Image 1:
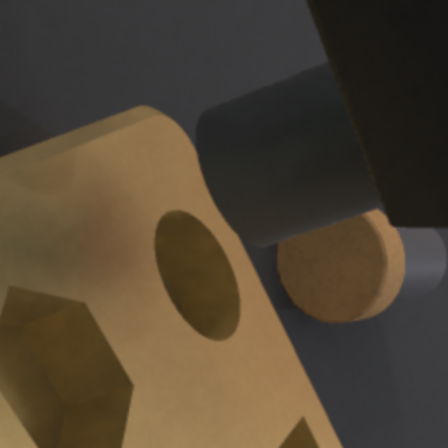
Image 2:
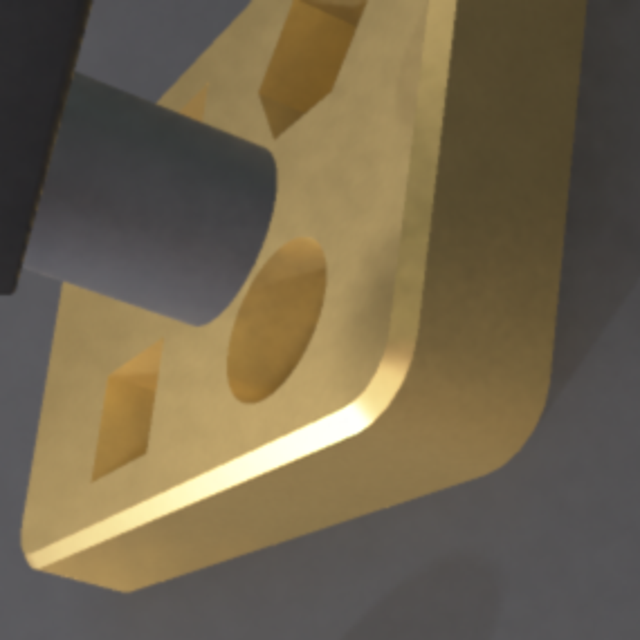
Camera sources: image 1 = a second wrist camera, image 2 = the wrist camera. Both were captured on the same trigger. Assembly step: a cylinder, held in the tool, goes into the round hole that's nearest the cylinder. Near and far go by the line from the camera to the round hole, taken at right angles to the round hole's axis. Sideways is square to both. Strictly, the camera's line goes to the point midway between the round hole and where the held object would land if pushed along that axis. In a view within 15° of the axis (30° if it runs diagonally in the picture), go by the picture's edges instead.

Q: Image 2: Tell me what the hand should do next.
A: Move the cylinder 5 mm toward the bottom of the picture and 7 mm away from the viewer. Then push it straight in.
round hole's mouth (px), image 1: (200, 276)
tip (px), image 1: (239, 179)
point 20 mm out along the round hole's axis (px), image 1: (341, 226)
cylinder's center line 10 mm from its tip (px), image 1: (315, 151)
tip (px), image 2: (225, 238)
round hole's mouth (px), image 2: (273, 321)
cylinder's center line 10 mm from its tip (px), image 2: (123, 200)
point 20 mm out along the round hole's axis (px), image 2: (89, 255)
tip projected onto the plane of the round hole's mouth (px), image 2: (331, 277)
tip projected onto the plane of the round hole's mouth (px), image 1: (160, 209)
